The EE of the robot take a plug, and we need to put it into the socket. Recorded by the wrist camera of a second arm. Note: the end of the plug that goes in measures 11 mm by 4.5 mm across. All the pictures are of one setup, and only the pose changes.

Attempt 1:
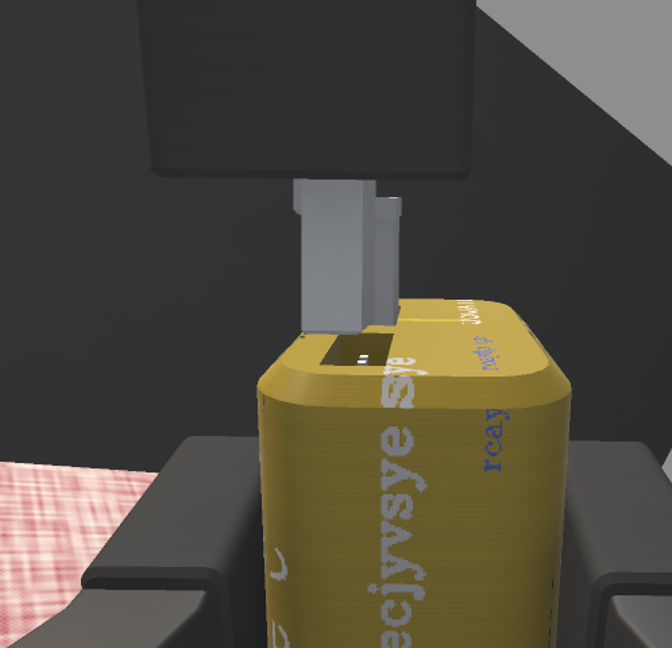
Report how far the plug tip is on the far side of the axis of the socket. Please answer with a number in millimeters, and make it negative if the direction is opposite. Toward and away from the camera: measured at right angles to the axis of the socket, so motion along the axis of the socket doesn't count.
0
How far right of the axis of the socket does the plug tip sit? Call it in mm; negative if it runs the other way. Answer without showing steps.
-2
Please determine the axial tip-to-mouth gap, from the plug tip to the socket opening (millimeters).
2 mm

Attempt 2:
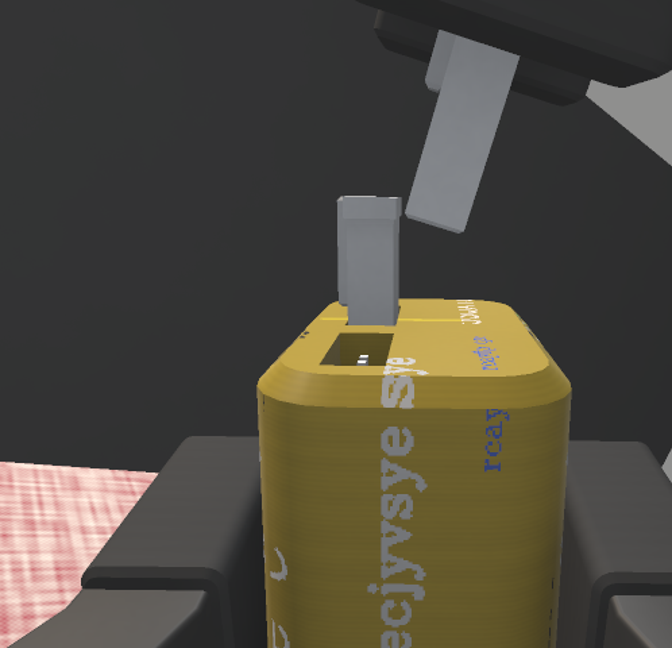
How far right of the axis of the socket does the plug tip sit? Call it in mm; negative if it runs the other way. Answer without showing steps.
6
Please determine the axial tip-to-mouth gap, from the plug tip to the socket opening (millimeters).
11 mm

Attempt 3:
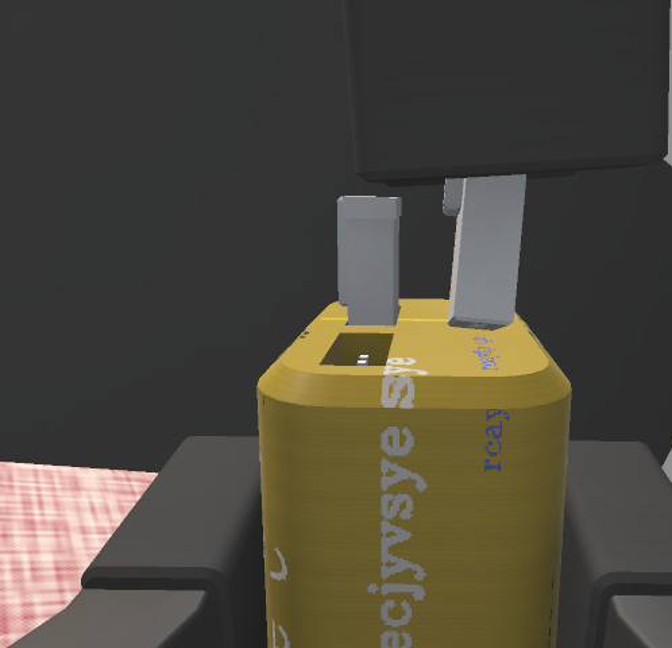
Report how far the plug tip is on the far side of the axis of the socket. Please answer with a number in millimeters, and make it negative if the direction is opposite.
-1
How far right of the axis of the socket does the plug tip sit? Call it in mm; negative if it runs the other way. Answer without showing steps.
10
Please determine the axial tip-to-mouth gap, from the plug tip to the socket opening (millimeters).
2 mm

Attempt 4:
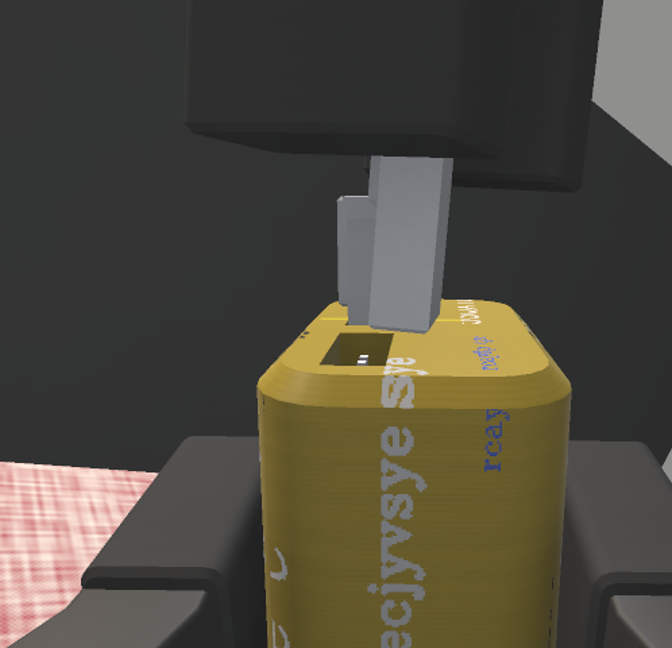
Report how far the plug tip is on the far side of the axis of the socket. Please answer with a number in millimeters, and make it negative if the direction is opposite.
-1
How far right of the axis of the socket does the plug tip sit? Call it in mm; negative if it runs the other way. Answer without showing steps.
4
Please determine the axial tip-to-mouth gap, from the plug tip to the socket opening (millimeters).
2 mm

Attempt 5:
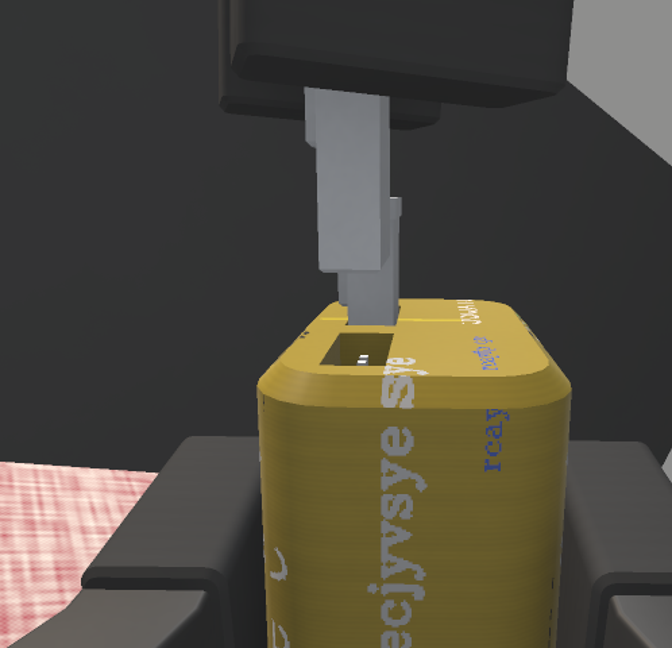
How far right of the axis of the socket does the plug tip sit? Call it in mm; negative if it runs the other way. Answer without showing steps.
0
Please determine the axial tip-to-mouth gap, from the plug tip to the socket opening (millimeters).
7 mm

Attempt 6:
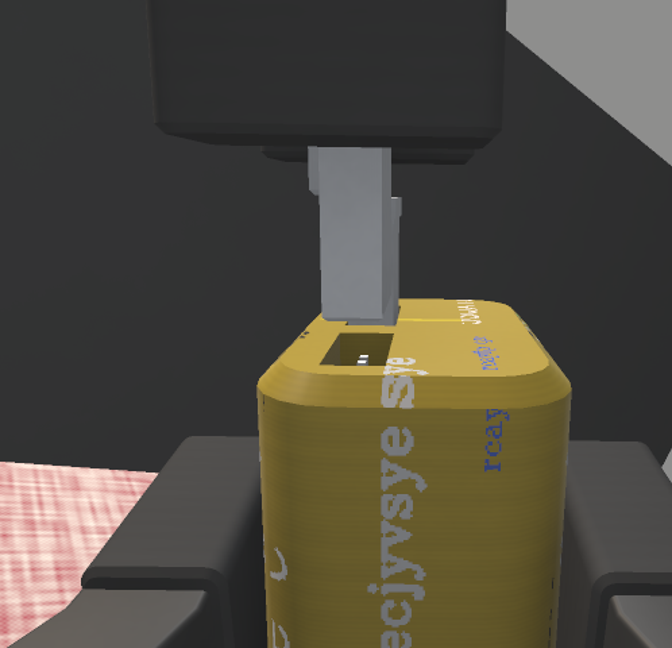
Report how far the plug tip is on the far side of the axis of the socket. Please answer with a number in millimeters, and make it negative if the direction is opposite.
0
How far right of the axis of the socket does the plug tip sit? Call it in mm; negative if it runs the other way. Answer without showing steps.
0
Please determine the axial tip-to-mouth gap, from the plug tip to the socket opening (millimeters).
3 mm

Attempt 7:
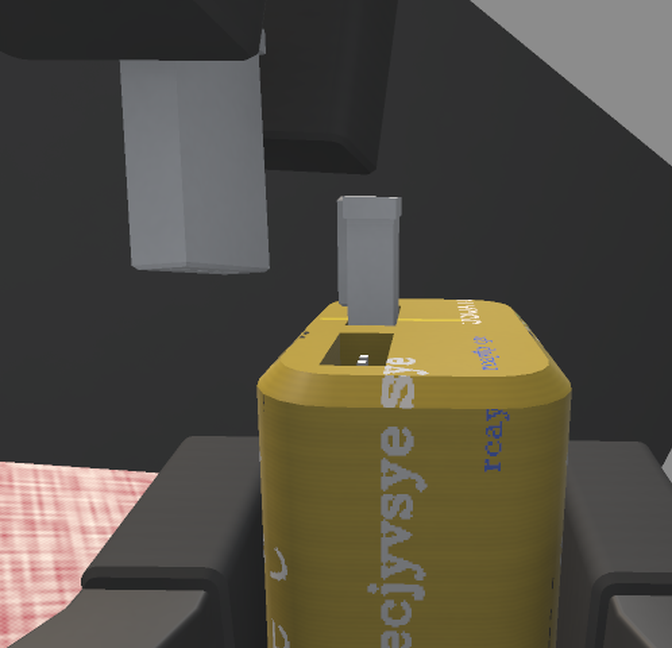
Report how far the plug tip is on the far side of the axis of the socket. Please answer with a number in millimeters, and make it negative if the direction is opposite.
0
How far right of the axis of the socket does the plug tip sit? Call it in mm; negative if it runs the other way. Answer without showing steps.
-12
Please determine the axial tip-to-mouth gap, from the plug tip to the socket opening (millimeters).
7 mm

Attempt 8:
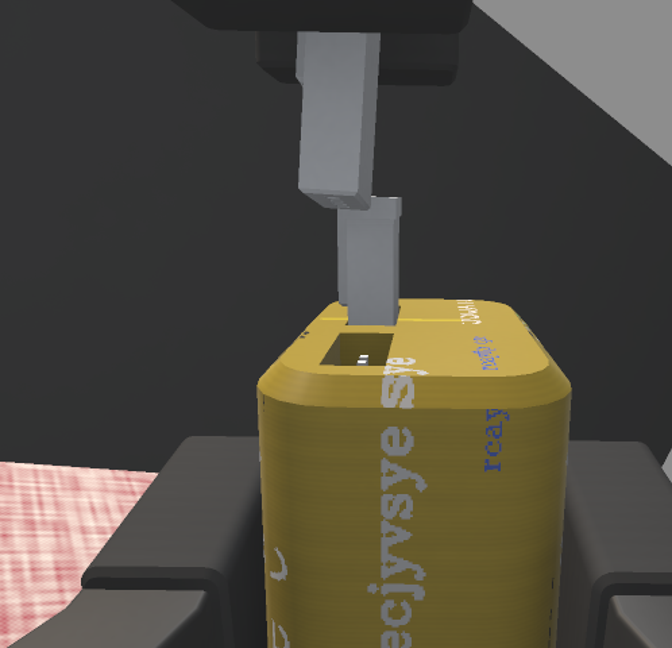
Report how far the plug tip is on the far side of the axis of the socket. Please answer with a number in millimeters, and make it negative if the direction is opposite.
3
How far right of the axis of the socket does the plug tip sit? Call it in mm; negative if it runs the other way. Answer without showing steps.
-2
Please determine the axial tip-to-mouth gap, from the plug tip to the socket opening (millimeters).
12 mm
